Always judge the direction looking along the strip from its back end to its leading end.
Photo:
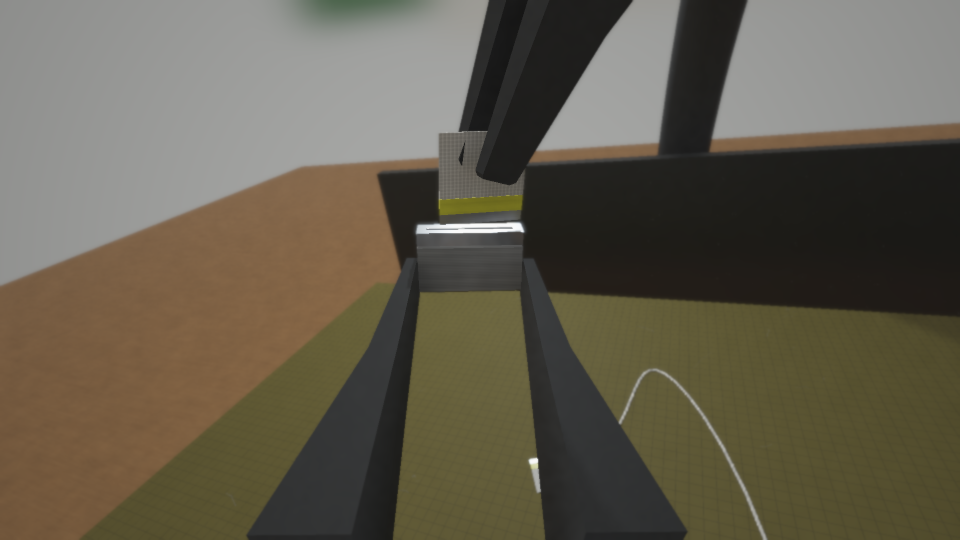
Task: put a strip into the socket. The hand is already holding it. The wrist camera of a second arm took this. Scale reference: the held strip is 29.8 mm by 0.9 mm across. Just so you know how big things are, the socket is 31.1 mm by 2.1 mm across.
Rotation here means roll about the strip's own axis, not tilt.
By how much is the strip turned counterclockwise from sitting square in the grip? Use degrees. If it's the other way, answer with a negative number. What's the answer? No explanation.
-27.1
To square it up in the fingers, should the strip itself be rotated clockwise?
no
